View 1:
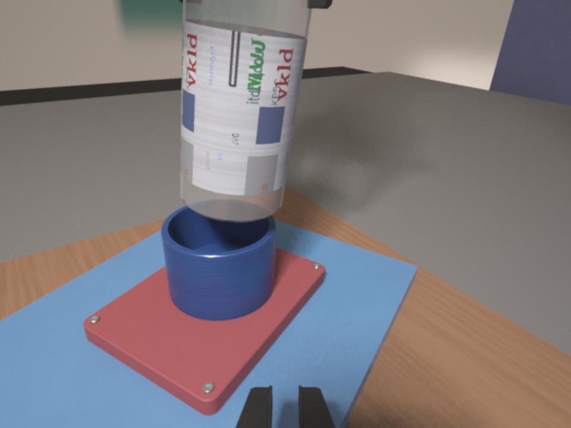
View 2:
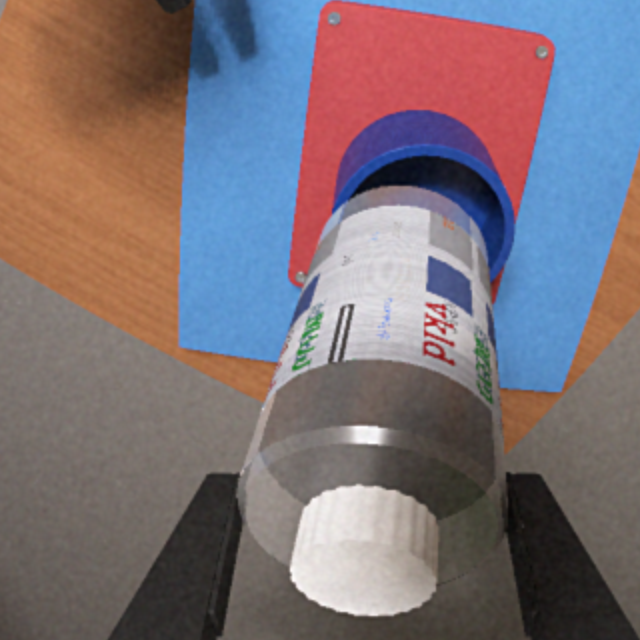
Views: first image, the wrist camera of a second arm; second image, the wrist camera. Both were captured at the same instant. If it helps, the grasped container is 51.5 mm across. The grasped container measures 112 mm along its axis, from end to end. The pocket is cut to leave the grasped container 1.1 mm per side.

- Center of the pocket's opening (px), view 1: (219, 223)
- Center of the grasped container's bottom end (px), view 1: (232, 198)
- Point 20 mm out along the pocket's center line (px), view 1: (217, 190)
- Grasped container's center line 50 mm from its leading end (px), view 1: (240, 100)
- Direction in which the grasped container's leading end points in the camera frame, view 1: [-0.14, 0.87, 0.47]
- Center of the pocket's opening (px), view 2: (423, 233)
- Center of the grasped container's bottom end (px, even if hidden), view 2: (402, 260)
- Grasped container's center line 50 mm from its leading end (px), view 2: (389, 365)
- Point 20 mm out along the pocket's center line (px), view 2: (427, 263)
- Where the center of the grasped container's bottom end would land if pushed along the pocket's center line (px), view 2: (400, 237)
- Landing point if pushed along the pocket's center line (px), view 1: (233, 225)

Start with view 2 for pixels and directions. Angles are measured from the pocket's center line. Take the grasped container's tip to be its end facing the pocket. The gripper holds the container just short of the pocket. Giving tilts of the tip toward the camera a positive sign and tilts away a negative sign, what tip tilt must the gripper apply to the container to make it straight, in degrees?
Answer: -2°

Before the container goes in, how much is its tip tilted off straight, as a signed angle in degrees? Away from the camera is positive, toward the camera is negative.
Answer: -2°

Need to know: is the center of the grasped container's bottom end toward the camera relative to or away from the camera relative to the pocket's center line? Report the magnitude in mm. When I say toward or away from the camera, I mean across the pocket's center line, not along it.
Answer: Away, 0.2 mm

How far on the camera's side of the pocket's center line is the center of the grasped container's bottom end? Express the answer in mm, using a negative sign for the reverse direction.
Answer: -0.2

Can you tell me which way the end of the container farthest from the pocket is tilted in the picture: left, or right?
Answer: Left

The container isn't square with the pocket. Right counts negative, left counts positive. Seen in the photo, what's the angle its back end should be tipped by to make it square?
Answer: -6°
